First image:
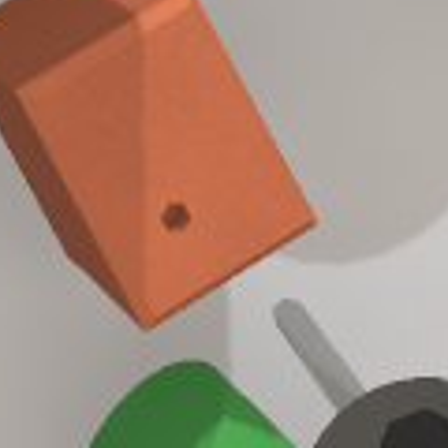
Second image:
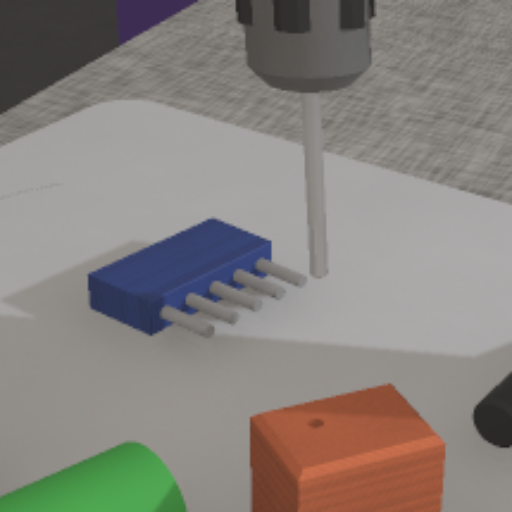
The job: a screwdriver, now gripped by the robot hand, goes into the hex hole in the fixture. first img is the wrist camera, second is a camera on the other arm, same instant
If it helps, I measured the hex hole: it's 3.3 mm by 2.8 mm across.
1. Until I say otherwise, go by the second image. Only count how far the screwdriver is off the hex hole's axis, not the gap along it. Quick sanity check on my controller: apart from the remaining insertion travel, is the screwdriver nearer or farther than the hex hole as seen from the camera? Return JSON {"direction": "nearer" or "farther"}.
{"direction": "farther"}
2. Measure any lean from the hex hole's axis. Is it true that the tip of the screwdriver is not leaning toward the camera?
No
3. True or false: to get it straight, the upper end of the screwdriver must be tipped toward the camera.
True
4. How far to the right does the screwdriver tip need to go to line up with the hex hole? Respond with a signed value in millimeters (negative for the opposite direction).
-0.2
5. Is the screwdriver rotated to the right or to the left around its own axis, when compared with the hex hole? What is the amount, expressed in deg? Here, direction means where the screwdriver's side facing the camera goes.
Unclear from this view: somewhere between 30° left and 1° right. A closer look or another angle would help.
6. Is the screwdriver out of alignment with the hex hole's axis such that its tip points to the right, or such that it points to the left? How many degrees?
3° right
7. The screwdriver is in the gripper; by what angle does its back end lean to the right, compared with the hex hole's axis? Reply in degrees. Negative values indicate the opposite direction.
-3
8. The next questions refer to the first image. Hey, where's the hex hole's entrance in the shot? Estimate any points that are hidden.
[176, 218]
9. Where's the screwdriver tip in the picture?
[287, 312]
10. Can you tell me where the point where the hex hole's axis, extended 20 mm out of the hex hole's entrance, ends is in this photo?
[252, 280]
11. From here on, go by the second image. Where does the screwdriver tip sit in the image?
[319, 275]
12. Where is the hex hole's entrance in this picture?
[315, 423]
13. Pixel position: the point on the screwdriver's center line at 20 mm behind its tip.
[313, 161]
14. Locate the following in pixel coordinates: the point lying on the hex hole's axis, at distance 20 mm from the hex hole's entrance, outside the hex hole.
[317, 327]
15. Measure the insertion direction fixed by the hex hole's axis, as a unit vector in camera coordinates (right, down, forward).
[-0.12, 0.84, 0.53]
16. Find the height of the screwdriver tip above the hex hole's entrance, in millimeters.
29.7
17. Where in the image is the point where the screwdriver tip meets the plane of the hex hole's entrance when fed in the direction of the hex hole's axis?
[316, 421]
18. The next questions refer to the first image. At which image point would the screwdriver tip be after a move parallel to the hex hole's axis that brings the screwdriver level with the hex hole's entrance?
[169, 216]
